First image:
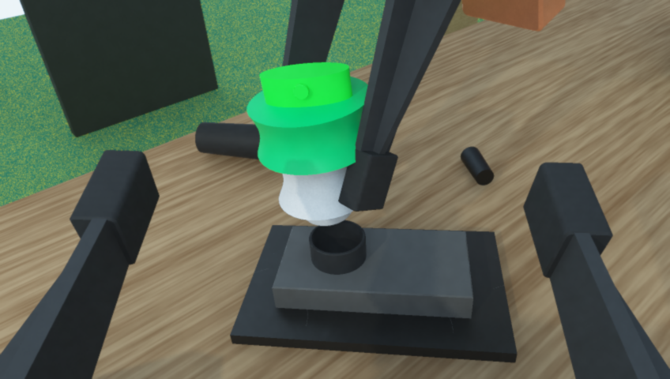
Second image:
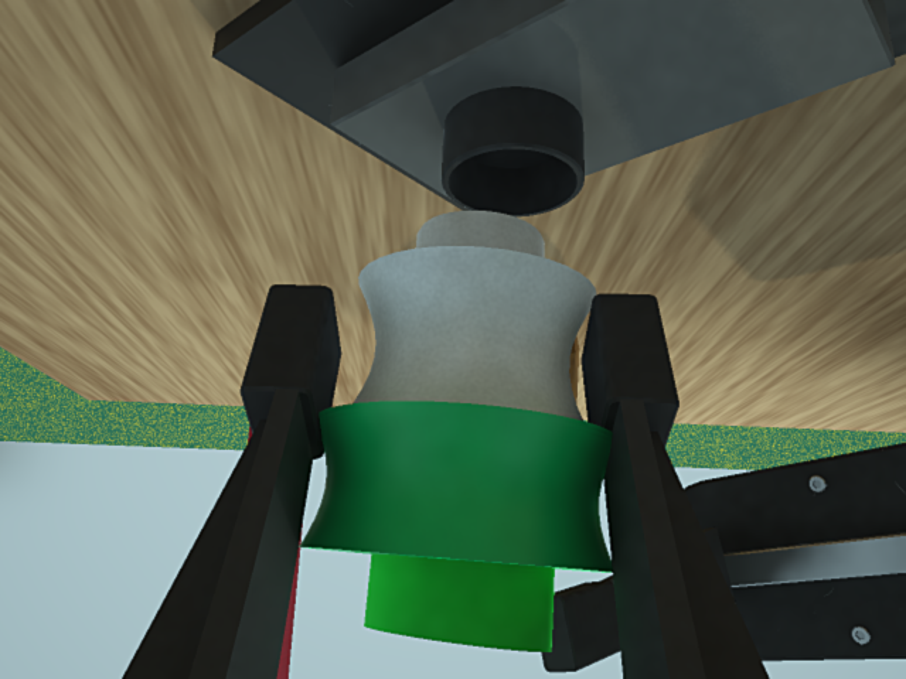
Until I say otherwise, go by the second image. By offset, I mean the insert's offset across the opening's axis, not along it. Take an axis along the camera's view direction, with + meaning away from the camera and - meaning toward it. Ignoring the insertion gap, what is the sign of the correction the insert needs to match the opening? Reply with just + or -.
+
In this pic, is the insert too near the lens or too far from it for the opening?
Too near
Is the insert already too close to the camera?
Yes
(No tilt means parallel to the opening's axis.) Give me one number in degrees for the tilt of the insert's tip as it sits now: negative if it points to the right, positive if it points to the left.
-3°
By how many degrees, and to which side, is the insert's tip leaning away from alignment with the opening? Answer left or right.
3 degrees, right
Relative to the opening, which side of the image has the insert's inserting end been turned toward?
Right
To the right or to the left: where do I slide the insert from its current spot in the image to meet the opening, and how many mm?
To the right, 5.3 mm
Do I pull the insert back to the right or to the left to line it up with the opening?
right
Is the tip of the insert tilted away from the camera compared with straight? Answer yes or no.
no
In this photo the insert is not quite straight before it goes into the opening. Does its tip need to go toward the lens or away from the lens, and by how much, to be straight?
Away from the lens, 2°
